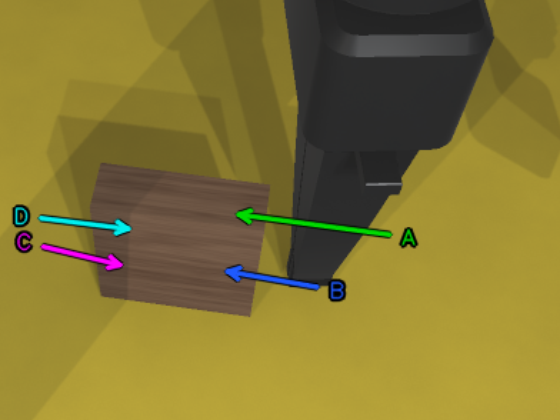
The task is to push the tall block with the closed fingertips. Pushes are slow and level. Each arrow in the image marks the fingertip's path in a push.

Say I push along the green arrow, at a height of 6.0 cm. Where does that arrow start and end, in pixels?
From [389, 234] to [239, 214]

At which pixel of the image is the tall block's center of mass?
[179, 244]

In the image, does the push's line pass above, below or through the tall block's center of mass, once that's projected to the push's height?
Through it

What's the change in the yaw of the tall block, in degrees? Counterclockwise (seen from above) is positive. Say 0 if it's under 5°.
0
